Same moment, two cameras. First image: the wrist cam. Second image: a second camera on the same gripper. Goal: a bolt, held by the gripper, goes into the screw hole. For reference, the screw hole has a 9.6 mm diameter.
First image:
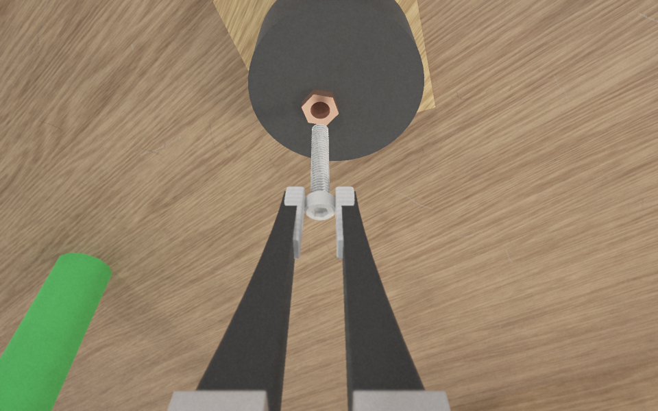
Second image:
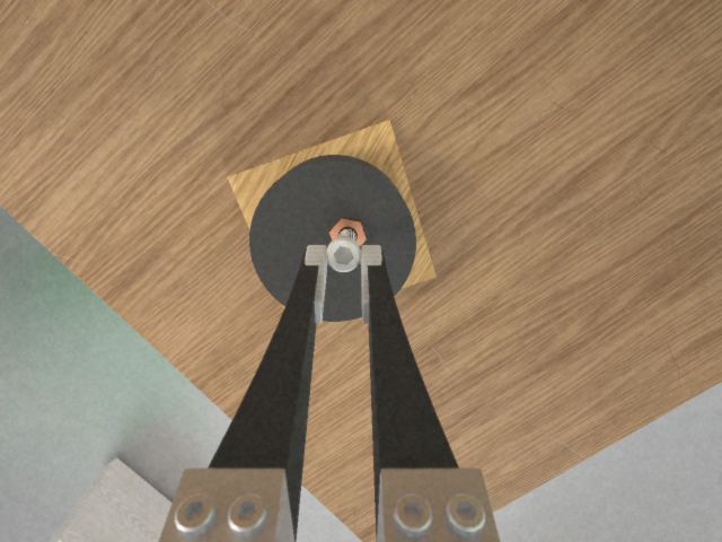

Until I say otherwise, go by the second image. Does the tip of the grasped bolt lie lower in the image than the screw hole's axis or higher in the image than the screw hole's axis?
higher
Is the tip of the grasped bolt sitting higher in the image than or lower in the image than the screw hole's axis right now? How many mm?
2.6 mm higher
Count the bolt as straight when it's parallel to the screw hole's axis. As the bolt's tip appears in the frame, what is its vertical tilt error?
Tip tilted down
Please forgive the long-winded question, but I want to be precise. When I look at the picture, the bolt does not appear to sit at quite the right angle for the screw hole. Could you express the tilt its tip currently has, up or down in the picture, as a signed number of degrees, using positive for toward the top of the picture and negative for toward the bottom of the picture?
-7.3°
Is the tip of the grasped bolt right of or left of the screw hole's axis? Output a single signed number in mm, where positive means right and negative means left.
0.0
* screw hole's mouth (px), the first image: [320, 110]
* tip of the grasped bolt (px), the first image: [320, 129]
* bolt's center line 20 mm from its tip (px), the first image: [320, 160]
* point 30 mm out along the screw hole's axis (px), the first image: [319, 148]
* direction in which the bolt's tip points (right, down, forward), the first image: [-0.01, -0.80, 0.60]
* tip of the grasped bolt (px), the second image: [347, 237]
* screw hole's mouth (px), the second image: [347, 236]
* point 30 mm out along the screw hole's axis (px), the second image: [346, 254]
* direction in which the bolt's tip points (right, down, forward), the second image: [0.01, -0.20, 0.98]
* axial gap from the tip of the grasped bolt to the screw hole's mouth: 12.3 mm
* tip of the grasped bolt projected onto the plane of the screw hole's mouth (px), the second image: [347, 230]
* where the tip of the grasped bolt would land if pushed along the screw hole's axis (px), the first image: [320, 115]
